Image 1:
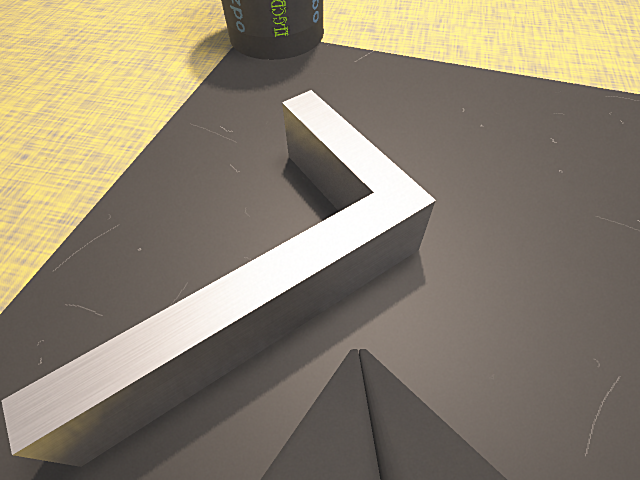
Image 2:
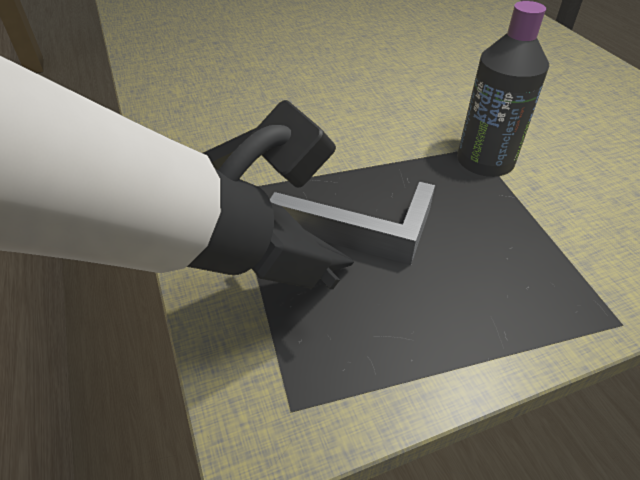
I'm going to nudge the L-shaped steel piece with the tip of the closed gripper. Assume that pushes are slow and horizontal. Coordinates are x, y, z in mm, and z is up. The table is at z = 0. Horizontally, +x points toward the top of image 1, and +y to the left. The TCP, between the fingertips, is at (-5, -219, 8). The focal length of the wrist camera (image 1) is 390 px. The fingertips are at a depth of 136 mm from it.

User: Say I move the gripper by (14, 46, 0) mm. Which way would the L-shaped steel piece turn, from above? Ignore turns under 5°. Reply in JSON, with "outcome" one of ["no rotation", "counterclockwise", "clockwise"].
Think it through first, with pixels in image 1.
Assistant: The push goes from (358, 354) to (233, 318).
In image 1, it goes mostly left.
The center of mass is at (288, 254). Projected to the push's height, it's at (289, 265).
The push's line passes below the center of mass.
Pushing left, below the center of mass, turns it clockwise.
Answer: {"outcome": "clockwise"}
